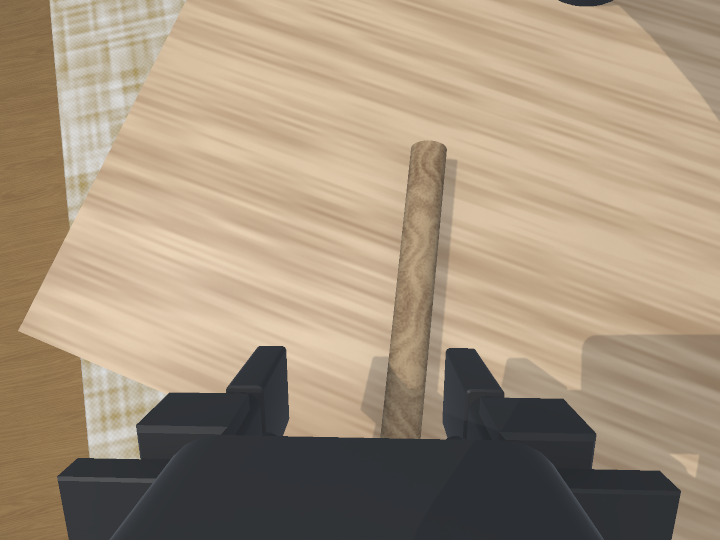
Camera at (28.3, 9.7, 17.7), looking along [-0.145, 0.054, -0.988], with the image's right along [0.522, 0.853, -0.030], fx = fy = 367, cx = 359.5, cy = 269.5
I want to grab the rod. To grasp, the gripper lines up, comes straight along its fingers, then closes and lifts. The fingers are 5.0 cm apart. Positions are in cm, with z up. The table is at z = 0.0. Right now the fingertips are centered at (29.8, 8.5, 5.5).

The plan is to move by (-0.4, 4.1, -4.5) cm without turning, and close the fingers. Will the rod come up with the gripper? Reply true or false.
true
